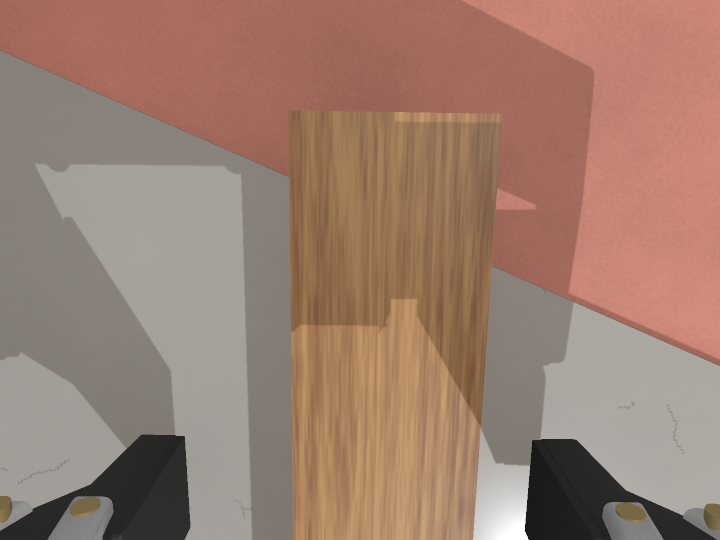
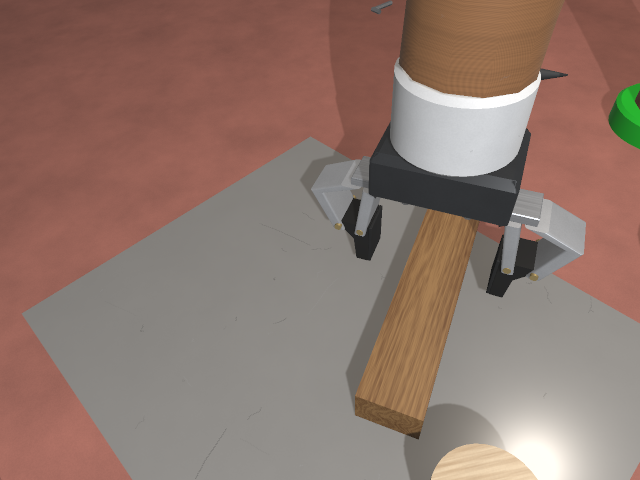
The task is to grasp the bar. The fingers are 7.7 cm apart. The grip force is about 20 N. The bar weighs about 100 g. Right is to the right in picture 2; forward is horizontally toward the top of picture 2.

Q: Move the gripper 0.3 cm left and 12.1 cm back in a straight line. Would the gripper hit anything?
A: Yes.
